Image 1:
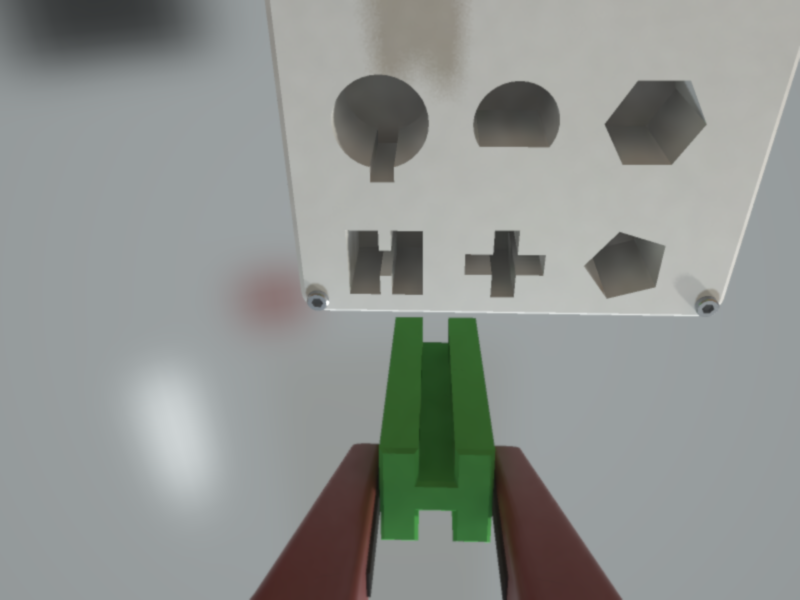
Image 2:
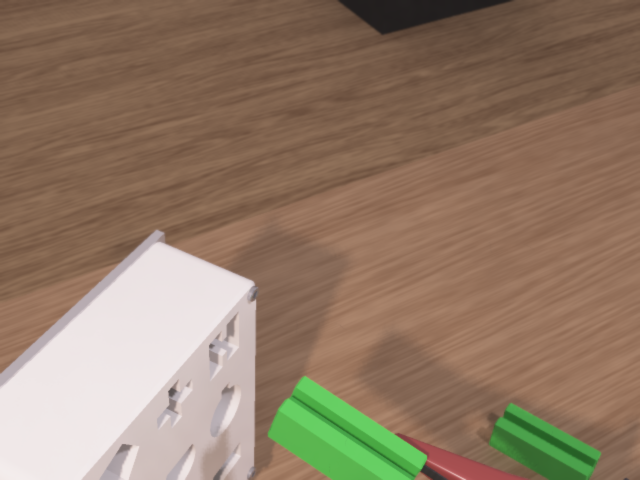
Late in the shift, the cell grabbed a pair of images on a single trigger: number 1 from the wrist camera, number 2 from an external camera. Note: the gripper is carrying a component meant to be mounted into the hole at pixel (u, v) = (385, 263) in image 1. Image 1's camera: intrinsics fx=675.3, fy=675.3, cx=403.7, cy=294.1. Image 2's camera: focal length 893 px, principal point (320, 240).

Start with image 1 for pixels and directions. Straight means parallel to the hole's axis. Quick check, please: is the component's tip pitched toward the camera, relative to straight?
No
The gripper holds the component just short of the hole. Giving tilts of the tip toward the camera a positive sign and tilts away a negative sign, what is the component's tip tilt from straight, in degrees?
-14°
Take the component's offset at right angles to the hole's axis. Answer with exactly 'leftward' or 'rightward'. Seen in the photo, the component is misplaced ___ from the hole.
rightward
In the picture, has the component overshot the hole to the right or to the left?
It has overshot to the right.
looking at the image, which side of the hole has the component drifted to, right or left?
right
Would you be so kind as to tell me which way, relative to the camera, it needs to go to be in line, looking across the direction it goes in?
Toward the camera
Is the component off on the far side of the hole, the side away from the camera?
Yes
